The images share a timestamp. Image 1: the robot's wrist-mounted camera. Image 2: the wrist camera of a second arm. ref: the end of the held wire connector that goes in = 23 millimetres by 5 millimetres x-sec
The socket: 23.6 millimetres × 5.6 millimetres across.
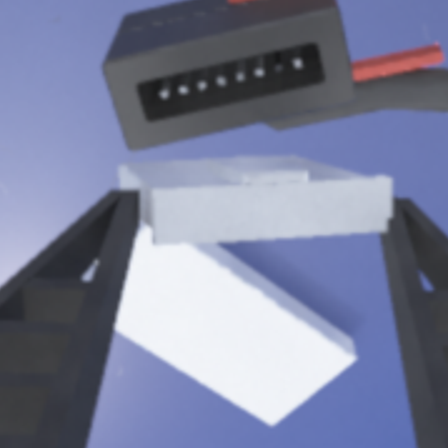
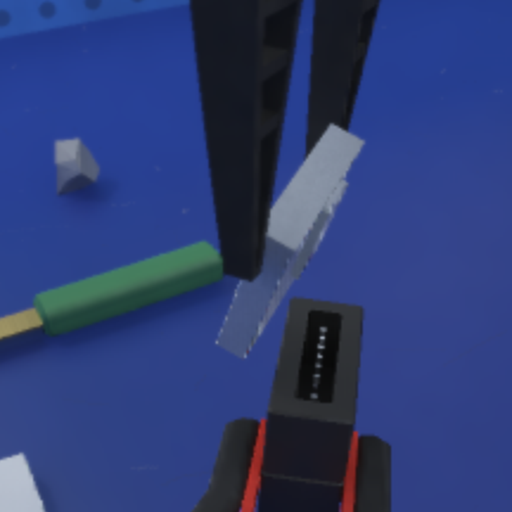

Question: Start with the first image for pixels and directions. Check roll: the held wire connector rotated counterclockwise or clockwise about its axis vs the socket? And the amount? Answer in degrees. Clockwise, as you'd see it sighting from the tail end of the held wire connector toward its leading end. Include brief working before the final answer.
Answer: Across its leading end, its midline runs from x=209, y=158 to x=210, y=198
Matched to the socket, that would run from x=204, y=159 to x=215, y=197
So it's rolled about 15° clockwise
Final answer: 15° clockwise
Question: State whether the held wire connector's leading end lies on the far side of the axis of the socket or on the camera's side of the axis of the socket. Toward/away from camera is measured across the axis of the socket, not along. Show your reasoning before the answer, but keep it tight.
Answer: The first image: leading end at x=210, y=178, socket at x=230, y=82
The second image: leading end at x=262, y=301, socket at x=320, y=353
Let g be the gap along the axis, d the offset away from the first image's camera, and s the offset to the right in the first image
s ≈ -1.6 mm
In the first image it looks 12.1 mm out along the axis: 0.32 g + 0.95 d + 0.02 s = 12.1
In the second image it looks 6.8 mm out along the axis: 0.8 g + 0.19 d - 0.57 s = 6.8
Solving: g = 4.7 mm, d = 11.2 mm
Final answer: far side
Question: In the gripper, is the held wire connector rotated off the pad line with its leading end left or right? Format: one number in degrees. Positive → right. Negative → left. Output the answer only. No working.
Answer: -16
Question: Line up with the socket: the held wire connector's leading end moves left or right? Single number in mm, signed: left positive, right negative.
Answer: -1.6
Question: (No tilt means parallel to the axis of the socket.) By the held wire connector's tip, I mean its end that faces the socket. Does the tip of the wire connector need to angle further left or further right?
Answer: Further right
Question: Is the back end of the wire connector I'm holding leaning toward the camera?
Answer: Yes.
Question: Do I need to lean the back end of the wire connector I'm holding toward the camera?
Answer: No.
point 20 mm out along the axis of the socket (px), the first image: x=227, y=141
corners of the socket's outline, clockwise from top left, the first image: x=134, y=83, x=317, y=40, x=326, y=82, x=146, y=123
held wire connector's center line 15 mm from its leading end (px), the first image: x=240, y=193
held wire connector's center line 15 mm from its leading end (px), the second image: x=286, y=245
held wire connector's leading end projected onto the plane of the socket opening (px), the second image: x=259, y=325
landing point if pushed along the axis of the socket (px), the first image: x=211, y=164
